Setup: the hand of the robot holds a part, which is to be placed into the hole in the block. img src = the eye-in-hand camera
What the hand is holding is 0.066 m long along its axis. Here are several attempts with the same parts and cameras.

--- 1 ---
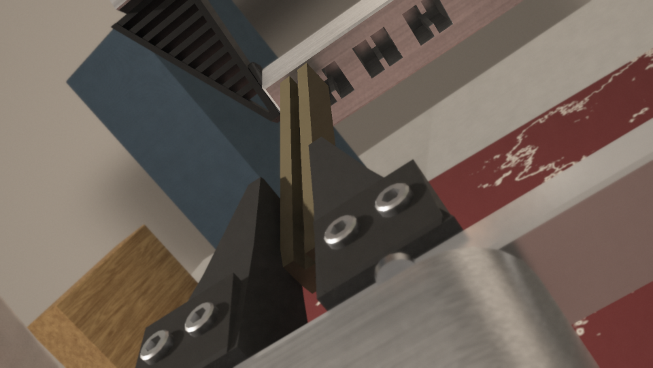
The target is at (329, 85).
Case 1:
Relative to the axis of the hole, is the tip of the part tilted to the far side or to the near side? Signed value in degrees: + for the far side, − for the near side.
-11
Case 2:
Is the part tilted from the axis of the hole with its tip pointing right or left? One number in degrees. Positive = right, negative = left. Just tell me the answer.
4
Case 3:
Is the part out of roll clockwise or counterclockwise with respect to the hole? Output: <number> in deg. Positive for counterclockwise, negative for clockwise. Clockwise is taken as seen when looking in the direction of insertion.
6
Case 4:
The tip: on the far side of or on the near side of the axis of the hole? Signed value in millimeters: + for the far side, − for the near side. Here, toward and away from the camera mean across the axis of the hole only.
-4.4
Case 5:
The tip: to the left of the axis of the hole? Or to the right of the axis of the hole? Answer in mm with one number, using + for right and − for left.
-6.4
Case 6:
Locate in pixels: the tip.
(304, 84)
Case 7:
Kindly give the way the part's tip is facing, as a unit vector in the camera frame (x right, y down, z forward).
[-0.06, -0.63, 0.78]

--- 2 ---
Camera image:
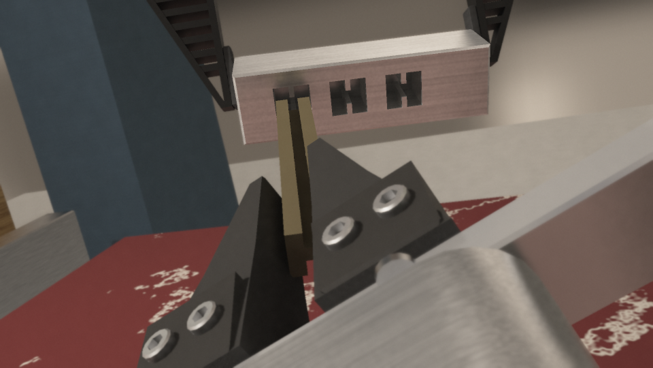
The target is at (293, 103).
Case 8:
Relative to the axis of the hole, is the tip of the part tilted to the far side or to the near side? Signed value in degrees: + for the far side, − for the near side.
-1
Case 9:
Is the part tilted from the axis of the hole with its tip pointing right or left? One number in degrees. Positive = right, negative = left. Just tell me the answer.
0
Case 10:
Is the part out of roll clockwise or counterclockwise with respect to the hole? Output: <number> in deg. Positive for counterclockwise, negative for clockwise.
0
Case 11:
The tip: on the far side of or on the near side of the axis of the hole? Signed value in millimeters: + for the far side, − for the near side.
0.0
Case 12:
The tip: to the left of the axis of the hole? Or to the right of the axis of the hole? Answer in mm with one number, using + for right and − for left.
0.0
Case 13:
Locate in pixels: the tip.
(294, 114)
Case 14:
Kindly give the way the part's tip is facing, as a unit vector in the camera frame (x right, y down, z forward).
[-0.09, -0.47, 0.88]

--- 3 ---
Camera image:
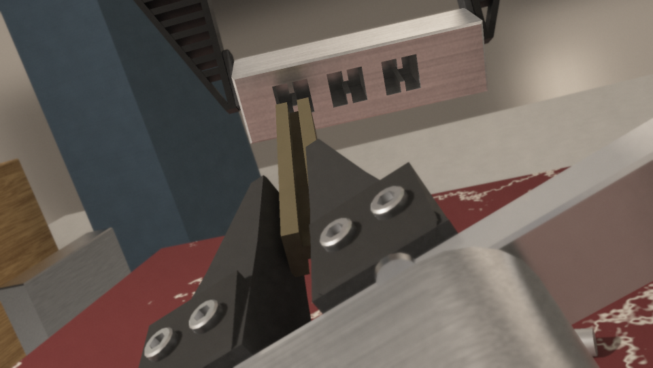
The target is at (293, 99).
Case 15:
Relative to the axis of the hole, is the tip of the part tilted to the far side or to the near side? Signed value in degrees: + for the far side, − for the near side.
0
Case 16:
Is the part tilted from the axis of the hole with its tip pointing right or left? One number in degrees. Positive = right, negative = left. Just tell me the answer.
0
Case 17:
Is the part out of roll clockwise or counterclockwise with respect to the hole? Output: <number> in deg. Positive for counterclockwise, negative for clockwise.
0
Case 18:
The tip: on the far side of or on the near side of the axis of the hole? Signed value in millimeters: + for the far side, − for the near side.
0.5
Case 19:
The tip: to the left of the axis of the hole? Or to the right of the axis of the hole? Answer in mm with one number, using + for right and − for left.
0.0
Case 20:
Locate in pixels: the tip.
(295, 116)
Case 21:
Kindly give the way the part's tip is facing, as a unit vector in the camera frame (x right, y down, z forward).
[-0.09, -0.45, 0.89]

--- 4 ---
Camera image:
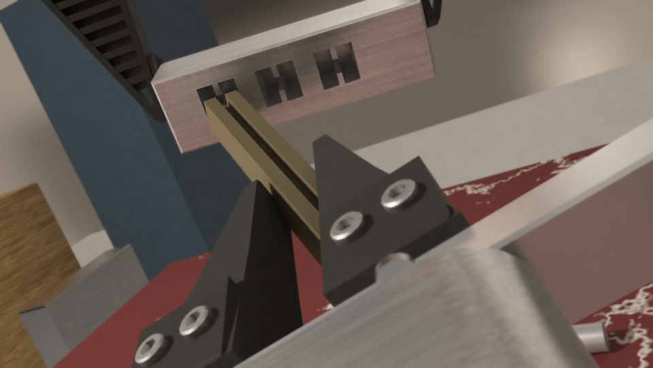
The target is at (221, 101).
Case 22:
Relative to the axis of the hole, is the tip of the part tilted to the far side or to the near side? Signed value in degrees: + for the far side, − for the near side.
-1
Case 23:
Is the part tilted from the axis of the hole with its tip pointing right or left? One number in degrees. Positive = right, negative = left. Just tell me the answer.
-26
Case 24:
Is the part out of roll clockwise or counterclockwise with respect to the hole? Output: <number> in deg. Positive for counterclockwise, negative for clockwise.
-7
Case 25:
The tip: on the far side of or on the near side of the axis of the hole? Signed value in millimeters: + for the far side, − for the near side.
1.3
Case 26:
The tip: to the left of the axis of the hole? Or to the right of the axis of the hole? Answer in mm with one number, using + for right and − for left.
0.9
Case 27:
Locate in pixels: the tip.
(223, 110)
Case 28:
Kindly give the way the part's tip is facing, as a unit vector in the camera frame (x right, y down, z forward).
[-0.49, -0.50, 0.71]

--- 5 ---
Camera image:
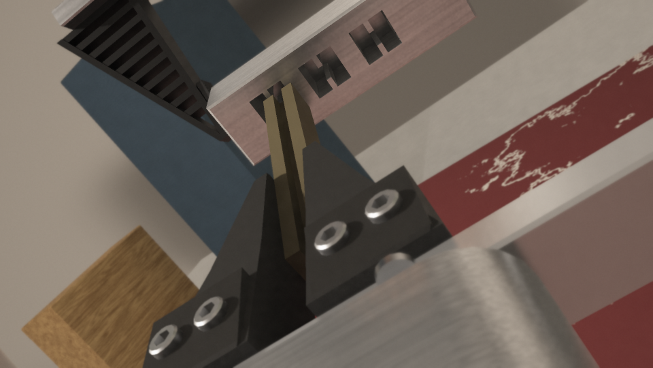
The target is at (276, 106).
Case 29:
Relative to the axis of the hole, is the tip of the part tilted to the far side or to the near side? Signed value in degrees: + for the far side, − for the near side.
-5
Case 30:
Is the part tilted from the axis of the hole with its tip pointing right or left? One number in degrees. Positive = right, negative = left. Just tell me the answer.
-3
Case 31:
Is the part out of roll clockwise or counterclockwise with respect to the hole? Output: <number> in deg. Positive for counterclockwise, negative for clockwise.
0
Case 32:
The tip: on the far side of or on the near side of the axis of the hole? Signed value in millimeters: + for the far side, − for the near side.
-0.6
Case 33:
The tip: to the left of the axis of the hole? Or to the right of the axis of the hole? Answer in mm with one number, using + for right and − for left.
2.9
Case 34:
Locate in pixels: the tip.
(286, 104)
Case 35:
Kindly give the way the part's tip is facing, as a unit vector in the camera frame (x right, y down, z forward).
[-0.14, -0.53, 0.84]

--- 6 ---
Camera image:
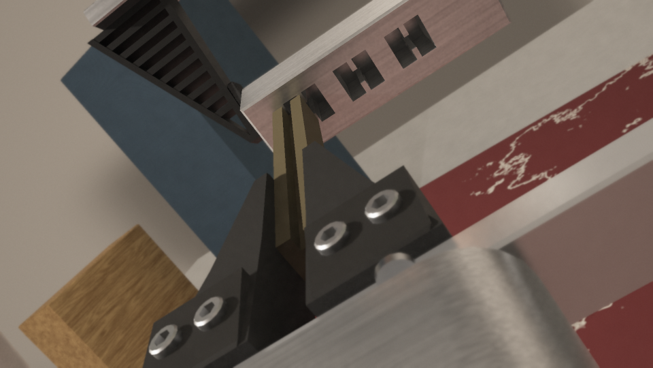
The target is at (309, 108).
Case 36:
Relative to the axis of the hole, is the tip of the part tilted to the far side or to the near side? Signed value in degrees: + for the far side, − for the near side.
0
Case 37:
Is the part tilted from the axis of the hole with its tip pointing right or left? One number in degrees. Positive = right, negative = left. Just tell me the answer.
0
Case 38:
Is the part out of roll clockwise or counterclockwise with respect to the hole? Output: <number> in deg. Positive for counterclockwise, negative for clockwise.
1
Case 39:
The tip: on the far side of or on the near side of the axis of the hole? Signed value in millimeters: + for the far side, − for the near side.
1.6
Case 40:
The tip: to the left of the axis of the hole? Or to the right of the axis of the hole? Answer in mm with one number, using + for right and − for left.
-4.0
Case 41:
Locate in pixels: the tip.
(295, 116)
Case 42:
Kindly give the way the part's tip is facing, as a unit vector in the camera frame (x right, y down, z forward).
[-0.09, -0.45, 0.89]

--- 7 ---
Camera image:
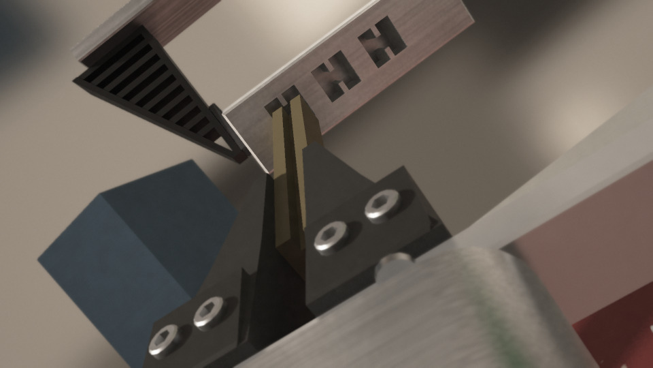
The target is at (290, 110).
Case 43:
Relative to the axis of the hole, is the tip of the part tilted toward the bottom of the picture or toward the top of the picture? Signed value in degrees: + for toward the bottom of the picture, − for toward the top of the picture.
-17
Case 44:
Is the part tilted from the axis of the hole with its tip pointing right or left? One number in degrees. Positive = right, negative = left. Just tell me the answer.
3
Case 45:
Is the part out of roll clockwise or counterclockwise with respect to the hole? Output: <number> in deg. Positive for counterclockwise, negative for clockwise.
0
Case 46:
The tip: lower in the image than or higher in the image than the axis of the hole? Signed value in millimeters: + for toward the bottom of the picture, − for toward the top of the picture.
1.3
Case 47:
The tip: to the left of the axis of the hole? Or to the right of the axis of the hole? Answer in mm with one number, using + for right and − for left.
1.2
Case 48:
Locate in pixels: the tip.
(295, 116)
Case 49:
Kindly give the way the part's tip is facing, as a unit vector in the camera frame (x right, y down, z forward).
[-0.09, -0.45, 0.89]

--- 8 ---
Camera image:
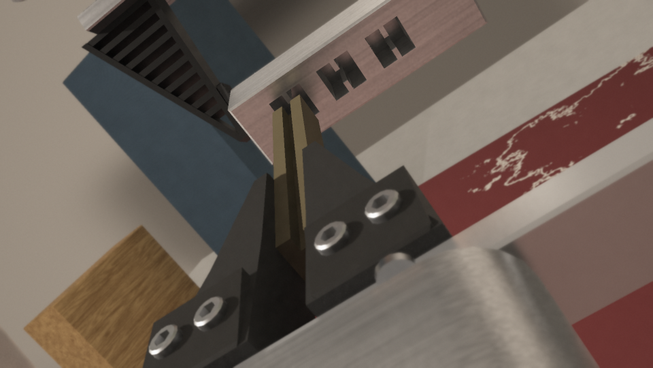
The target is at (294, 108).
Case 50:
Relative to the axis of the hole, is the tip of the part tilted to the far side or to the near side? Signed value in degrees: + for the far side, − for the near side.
0
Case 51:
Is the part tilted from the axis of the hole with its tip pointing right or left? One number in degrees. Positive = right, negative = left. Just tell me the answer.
0
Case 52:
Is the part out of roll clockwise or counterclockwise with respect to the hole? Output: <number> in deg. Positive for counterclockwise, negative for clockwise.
0
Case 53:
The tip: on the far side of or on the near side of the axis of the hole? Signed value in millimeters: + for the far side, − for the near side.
0.0
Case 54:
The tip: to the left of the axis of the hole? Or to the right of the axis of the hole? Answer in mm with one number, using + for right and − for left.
0.0
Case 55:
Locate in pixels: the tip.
(295, 116)
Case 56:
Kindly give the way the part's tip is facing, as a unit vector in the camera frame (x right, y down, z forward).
[-0.09, -0.45, 0.89]
